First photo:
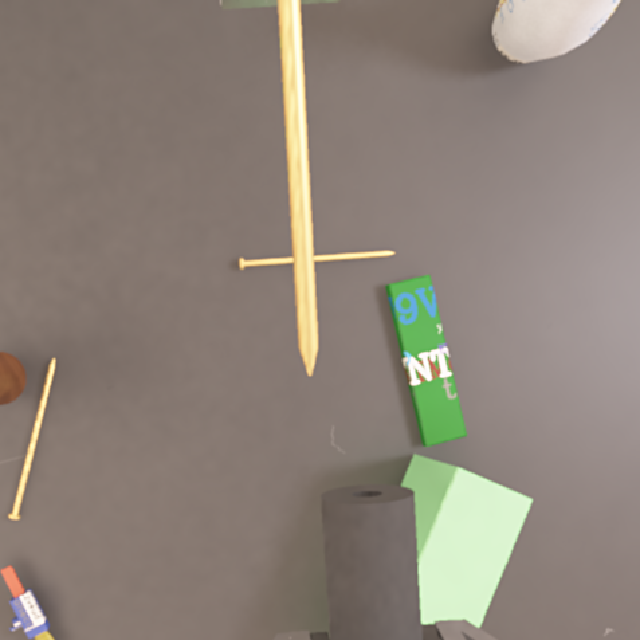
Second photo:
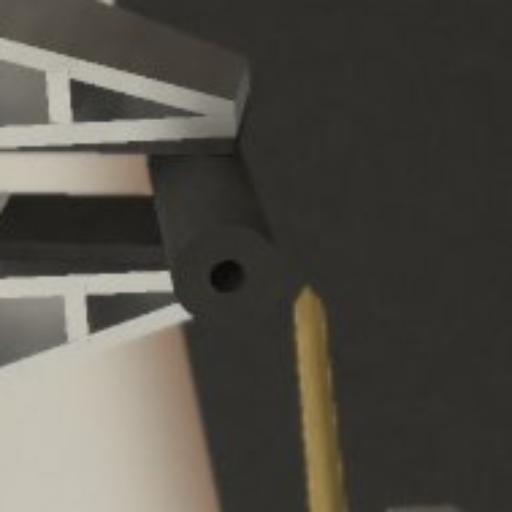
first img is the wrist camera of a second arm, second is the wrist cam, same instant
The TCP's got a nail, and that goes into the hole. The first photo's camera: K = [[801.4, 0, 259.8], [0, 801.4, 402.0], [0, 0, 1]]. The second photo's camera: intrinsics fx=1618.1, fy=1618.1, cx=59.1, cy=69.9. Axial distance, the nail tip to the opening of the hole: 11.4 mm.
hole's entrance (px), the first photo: [367, 493]
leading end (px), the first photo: [310, 375]
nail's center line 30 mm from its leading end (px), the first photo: [291, 51]
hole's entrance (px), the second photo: [227, 276]
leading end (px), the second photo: [306, 288]
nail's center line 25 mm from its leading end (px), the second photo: [326, 490]
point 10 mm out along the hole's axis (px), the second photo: [245, 337]
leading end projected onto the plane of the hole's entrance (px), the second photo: [281, 222]
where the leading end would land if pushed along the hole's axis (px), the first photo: [317, 488]
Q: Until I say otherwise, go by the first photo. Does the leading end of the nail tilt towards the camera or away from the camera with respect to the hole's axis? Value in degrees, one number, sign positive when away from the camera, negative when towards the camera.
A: 7.4
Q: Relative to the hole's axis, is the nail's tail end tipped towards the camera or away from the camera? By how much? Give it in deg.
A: towards, 7.4°
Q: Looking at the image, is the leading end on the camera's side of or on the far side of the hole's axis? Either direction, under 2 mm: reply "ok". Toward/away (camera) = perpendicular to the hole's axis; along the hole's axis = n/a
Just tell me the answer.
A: far side
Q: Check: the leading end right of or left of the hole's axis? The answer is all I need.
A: left
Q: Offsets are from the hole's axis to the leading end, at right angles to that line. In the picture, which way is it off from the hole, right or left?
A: left
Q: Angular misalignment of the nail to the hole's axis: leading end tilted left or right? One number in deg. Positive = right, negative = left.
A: -0.8
